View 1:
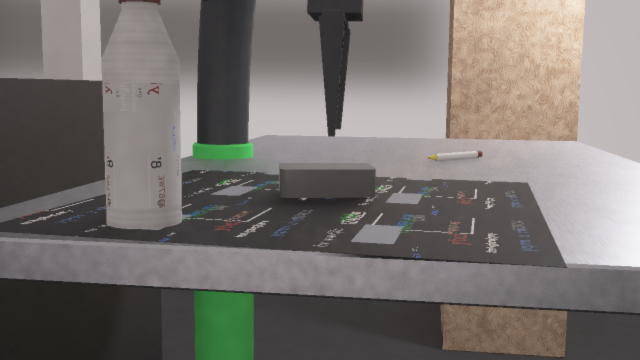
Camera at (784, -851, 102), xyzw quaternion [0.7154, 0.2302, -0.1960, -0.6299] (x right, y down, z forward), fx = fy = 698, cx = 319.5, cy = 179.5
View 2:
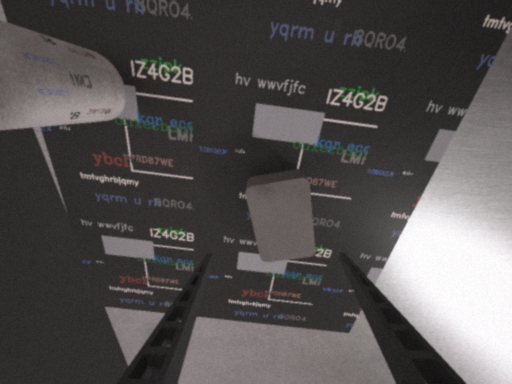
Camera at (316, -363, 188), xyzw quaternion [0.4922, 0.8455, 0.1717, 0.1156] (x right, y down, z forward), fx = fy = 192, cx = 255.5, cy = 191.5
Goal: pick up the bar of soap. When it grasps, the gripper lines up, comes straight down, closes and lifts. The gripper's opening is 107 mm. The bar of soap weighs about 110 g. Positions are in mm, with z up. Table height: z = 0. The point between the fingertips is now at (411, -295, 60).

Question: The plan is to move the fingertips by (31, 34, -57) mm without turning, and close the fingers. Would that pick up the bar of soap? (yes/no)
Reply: no

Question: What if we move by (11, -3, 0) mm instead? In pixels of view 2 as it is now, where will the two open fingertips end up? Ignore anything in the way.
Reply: (204, 262) and (328, 262)

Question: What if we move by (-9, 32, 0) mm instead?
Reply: (250, 263) and (376, 263)

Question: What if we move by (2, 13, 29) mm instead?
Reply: (219, 292) and (366, 293)

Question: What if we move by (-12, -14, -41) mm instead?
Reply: (214, 213) and (320, 212)

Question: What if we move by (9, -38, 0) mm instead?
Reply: (166, 244) and (294, 244)

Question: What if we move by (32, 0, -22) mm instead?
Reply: (205, 261) and (310, 260)

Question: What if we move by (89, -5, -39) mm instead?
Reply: (186, 280) and (275, 280)

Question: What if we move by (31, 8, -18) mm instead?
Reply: (211, 266) and (318, 266)
